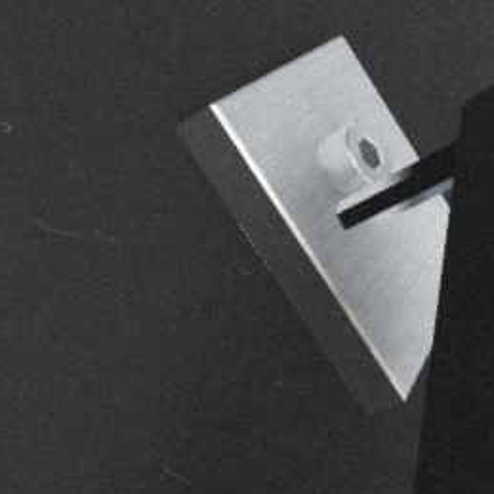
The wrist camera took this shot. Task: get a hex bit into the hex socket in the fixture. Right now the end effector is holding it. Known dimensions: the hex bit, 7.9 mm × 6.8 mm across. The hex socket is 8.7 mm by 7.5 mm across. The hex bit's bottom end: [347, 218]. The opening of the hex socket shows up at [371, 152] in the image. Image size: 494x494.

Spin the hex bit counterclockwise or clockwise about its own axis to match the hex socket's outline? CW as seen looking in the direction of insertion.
clockwise
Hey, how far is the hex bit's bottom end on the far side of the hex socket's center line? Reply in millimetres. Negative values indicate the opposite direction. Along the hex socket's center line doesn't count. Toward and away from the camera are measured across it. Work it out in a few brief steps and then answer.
Tip at [347, 218], hex socket at [371, 152]
Gap along the axis ≈ 0.2 mm
Pushed straight in, it lands at [346, 219]
Its miss has a component of 51.8 px closer to the camera
Scale that way ≈ 2.42 px/mm
Offset = 51.8 / 2.42 = 21.4 mm
=> -21.4
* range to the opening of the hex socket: 17.4 cm
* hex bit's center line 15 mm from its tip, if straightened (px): [402, 192]
